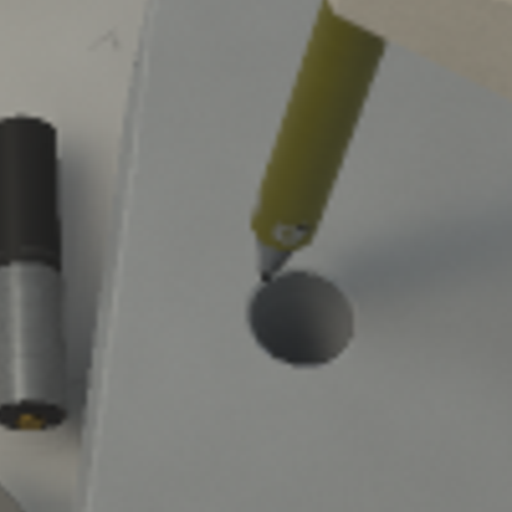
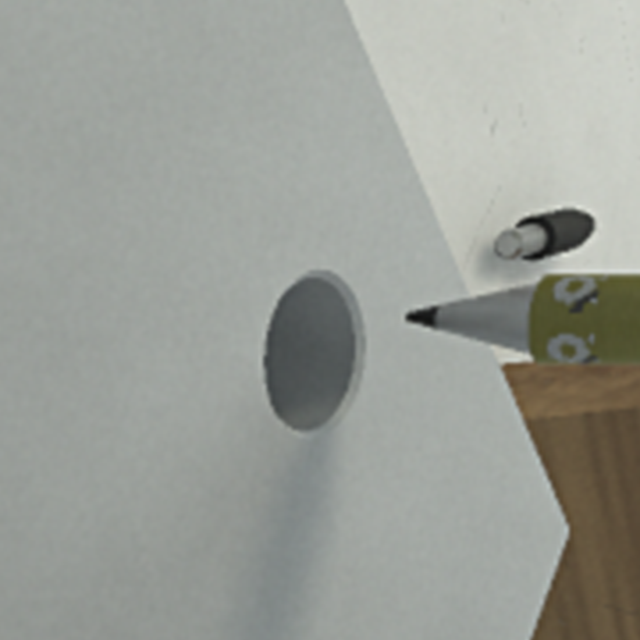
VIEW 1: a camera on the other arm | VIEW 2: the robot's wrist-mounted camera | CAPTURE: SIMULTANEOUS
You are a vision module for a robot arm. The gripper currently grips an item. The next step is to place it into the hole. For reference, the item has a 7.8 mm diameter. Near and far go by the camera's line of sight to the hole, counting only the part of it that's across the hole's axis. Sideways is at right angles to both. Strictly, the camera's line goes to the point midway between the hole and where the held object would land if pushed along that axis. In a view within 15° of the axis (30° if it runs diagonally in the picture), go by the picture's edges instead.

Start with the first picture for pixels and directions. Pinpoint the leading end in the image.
(263, 279)
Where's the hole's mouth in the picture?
(302, 316)
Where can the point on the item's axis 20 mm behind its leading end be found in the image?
(297, 185)
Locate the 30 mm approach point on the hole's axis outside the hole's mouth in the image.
(347, 203)
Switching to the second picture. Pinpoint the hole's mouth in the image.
(318, 352)
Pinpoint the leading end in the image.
(407, 316)
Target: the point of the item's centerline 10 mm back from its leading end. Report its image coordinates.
(520, 317)
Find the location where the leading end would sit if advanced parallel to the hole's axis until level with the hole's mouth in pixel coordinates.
(356, 322)
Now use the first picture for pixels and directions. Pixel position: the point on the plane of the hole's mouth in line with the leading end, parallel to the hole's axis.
(258, 296)
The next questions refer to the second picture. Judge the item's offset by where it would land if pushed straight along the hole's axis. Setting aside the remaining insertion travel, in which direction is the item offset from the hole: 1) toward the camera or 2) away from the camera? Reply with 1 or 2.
2
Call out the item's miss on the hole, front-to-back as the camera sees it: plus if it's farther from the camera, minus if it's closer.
+5.5 mm
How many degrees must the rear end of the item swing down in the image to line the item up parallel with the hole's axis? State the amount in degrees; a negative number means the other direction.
-7
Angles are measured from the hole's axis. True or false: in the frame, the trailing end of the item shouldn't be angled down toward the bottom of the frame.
True
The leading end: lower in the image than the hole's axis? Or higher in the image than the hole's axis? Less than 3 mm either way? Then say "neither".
neither
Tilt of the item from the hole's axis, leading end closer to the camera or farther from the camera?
closer
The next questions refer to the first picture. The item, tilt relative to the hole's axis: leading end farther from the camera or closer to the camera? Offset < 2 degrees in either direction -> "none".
closer
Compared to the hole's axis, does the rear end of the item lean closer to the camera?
no
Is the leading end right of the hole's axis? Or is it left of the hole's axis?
left
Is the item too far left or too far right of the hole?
left
